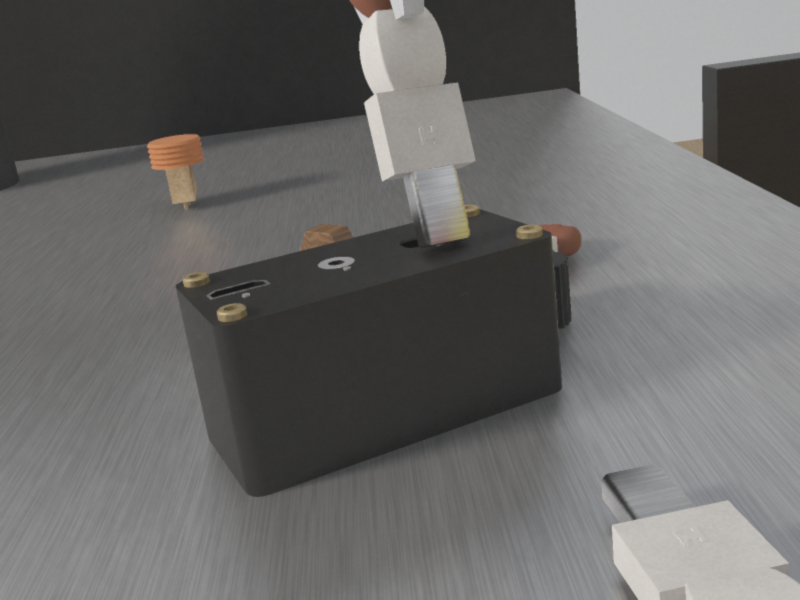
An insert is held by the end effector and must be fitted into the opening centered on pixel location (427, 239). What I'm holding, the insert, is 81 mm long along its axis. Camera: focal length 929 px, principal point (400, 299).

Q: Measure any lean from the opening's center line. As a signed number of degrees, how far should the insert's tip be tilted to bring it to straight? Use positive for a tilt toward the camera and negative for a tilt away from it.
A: -19°
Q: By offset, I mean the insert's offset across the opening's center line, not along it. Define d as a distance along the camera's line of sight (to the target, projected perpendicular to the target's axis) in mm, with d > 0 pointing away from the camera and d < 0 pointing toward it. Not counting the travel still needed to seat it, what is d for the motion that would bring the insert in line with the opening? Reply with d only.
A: 10.7
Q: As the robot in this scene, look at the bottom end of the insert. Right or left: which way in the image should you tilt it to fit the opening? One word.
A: left
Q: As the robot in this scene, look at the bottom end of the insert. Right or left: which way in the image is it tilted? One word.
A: right
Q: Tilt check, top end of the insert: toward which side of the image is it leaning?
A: Left
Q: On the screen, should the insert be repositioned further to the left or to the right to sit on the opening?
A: It should be repositioned further to the left.
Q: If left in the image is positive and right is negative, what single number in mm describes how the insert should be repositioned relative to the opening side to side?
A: +4.8 mm
